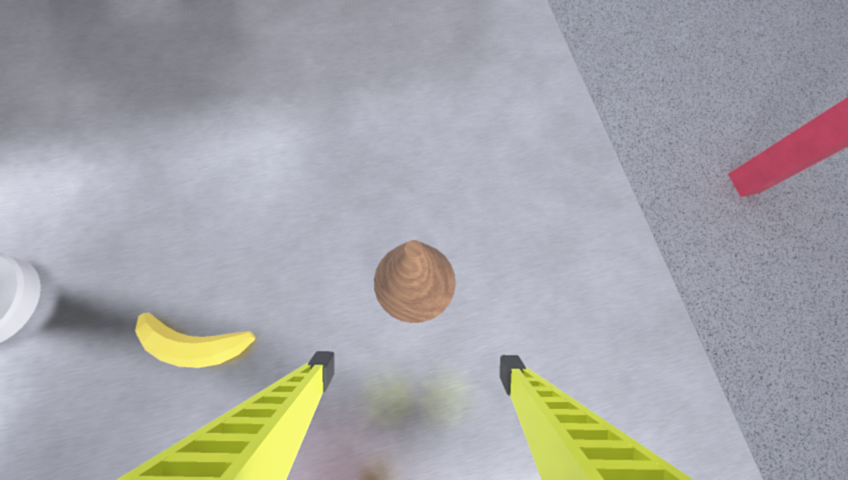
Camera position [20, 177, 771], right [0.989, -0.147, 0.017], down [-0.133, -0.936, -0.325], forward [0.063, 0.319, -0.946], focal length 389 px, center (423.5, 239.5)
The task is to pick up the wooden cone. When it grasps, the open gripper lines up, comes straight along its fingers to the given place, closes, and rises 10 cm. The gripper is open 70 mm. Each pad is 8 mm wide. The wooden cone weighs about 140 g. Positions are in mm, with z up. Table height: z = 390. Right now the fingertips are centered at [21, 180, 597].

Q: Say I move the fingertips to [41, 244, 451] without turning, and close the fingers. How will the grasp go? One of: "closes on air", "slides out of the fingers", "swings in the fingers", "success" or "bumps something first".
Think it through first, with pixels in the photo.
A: Open fingertips: [388, 284] and [471, 285]
Their height above the table: 61 mm
Way in: clear.
The fingers overlap it by 11 mm from their tips.
They meet a corner or a slope.
That's too steep for friction to hold.
Answer: slides out of the fingers

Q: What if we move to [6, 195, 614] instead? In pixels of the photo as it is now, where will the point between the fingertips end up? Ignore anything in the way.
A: [374, 331]

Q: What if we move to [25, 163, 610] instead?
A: [436, 409]

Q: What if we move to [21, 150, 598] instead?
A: [428, 443]

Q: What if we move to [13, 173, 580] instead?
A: [403, 383]

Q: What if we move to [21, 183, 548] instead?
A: [416, 362]

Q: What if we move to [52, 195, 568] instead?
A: [473, 326]
